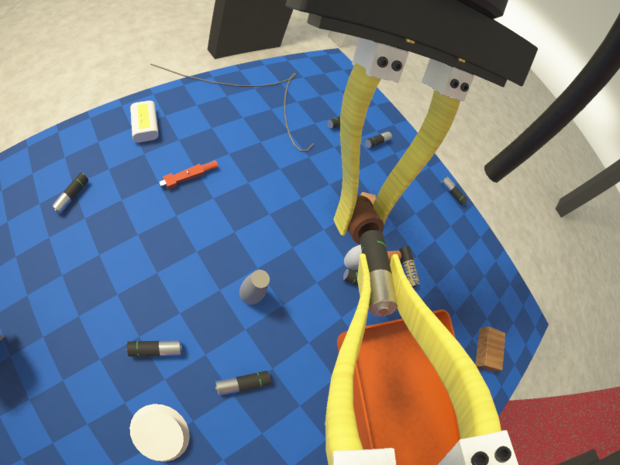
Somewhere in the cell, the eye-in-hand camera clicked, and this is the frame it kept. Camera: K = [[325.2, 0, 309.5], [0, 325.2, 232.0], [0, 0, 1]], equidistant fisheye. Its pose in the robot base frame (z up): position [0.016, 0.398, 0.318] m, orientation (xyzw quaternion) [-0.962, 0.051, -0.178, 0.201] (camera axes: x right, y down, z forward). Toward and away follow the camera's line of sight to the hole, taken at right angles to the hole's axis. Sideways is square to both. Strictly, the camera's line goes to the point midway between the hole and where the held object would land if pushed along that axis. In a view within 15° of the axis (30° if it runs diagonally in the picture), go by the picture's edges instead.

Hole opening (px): [368, 231]
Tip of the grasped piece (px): [372, 238]
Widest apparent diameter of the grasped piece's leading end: 24 px
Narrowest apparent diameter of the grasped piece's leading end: 18 px
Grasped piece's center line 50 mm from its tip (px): [383, 308]
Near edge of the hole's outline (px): [364, 225]
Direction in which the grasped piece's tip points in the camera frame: [0.02, -0.66, 0.75]
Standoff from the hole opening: 15.3 mm
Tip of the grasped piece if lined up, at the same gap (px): [378, 247]
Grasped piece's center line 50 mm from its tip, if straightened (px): [412, 304]
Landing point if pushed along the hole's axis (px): [362, 222]

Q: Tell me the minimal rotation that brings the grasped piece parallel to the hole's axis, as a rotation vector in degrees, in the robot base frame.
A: [-4, 8, 15]

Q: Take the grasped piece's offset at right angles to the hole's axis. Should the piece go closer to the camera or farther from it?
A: Farther

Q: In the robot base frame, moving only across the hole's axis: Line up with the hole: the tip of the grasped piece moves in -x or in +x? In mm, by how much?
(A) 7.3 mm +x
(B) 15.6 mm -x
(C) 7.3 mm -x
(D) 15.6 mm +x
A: A

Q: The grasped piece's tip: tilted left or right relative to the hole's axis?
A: Right

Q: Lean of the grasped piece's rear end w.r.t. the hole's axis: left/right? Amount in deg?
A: Left, 15 deg
